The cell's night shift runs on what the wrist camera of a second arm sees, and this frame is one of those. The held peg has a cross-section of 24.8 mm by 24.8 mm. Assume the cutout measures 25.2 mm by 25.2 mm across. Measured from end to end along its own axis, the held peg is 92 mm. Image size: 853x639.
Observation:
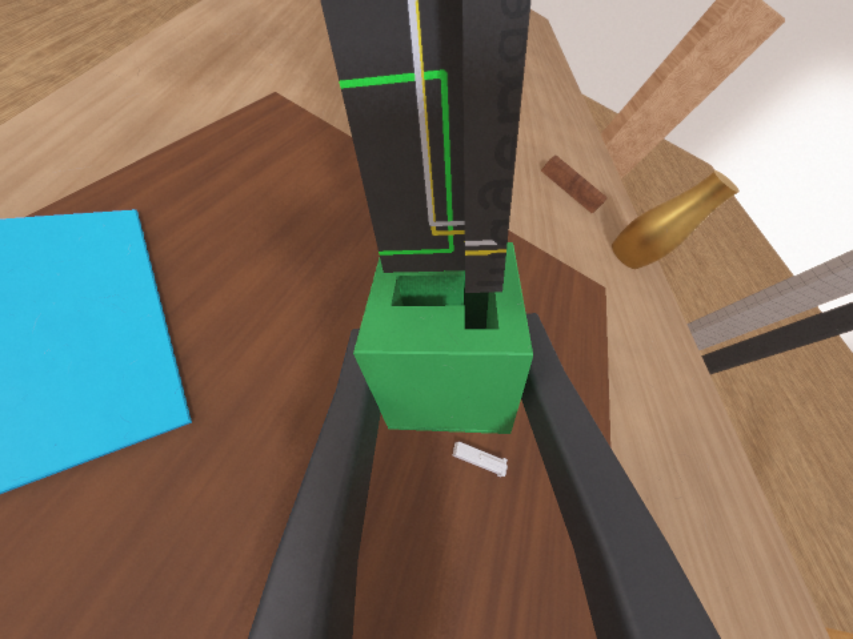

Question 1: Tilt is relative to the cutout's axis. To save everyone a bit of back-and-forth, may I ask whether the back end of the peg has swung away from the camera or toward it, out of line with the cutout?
Away
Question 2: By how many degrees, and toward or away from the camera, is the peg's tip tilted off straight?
4 degrees, toward the camera.
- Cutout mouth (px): (443, 289)
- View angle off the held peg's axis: 56°
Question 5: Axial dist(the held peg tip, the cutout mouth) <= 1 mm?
No
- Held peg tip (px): (441, 257)
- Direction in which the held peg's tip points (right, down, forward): [0.09, 0.72, 0.69]
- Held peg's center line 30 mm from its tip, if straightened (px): (430, 104)
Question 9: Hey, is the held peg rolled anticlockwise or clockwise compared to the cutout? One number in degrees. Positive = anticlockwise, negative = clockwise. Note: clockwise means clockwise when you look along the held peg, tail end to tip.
0
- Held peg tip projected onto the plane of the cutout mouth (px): (443, 289)
